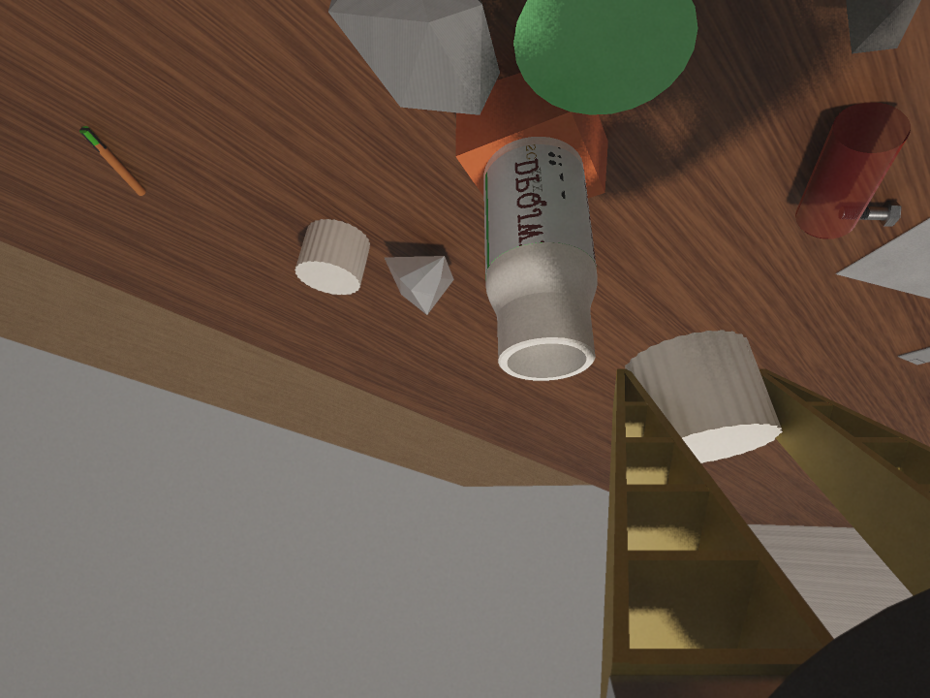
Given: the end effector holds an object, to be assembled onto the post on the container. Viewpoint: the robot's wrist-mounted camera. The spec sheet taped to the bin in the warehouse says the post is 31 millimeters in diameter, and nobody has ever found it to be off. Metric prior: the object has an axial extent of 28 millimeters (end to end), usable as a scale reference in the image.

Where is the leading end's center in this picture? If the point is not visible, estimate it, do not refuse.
[684, 360]
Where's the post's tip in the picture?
[546, 361]
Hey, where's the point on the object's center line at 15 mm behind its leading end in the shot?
[698, 405]
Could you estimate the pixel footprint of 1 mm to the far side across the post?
1.4
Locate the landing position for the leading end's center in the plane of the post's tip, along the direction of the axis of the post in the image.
[682, 353]
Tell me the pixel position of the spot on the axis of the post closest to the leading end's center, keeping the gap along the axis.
[546, 368]
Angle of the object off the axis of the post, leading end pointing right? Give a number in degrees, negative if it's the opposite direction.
-6
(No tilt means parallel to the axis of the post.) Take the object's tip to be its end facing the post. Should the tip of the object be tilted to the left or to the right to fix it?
The tip should be tilted to the right.
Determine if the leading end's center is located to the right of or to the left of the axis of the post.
right
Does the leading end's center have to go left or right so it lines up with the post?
left
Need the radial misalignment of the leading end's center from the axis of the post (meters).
0.0423
